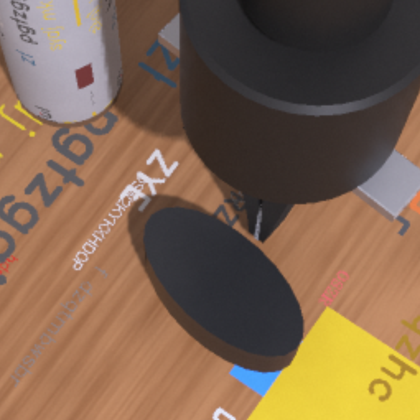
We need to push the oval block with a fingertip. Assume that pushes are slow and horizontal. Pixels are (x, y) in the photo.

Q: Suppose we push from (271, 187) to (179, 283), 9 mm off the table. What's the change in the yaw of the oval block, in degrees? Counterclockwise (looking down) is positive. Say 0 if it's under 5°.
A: 40
